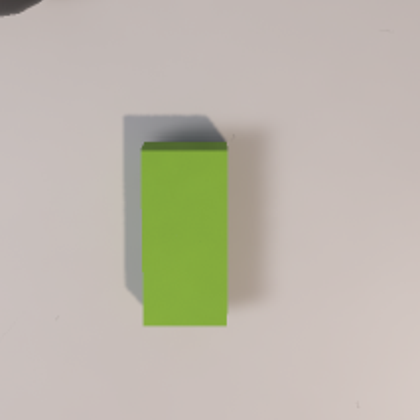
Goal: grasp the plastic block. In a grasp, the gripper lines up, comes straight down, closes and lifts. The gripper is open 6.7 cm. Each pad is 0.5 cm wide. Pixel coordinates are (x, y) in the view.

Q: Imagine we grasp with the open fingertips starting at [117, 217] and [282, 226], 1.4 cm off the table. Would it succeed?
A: Yes
